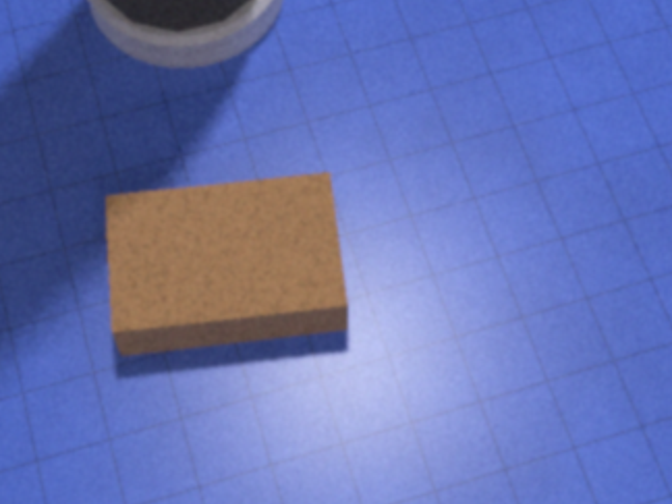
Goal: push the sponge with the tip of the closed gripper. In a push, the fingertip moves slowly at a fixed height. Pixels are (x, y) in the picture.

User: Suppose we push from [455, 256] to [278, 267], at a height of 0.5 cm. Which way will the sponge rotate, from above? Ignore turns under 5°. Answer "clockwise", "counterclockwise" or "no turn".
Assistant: no turn
